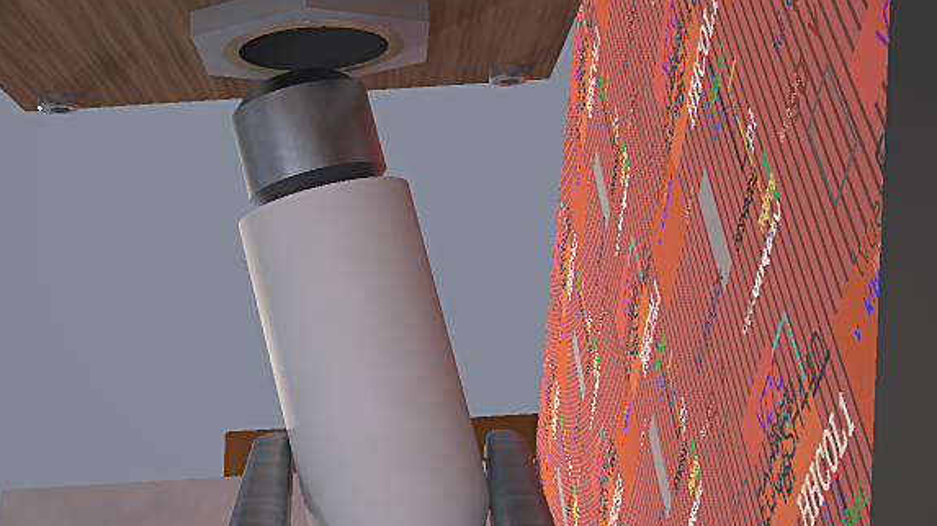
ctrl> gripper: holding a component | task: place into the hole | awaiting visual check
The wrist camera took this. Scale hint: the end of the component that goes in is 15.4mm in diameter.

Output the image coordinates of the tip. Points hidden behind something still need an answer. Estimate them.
(293, 85)
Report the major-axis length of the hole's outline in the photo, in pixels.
149 px
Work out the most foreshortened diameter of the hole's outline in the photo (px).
44 px
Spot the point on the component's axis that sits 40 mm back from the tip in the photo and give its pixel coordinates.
(382, 439)
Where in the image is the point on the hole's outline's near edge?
(313, 26)
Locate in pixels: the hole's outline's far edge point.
(314, 70)
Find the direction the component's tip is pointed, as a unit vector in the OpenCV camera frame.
[-0.24, -0.95, 0.21]
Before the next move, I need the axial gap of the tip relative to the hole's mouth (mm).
1 mm
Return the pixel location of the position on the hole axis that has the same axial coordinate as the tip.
(314, 60)
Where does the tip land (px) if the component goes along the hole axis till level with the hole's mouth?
(293, 75)
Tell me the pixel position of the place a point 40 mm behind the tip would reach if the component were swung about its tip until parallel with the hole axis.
(312, 450)
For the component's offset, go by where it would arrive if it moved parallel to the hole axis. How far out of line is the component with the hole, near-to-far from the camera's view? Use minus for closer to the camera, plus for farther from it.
+9 mm
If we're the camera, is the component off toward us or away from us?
away from us
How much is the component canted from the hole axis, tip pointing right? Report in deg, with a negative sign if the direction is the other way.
-11
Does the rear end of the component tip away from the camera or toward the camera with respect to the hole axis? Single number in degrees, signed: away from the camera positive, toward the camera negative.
-1
